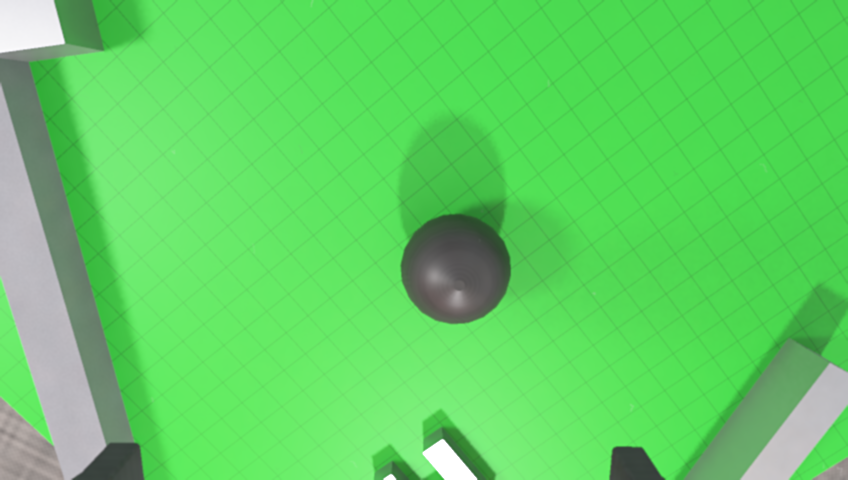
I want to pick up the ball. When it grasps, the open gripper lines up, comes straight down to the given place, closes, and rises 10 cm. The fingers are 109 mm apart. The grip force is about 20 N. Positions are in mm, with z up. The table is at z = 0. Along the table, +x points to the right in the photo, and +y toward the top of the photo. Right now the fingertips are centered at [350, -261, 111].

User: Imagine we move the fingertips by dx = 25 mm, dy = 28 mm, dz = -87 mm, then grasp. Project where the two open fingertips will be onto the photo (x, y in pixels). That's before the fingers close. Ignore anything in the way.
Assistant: [317, 253] and [604, 255]

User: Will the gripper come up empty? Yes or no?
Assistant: No

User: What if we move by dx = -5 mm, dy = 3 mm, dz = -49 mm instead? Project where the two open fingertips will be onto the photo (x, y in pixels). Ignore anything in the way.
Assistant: [202, 357] and [542, 359]
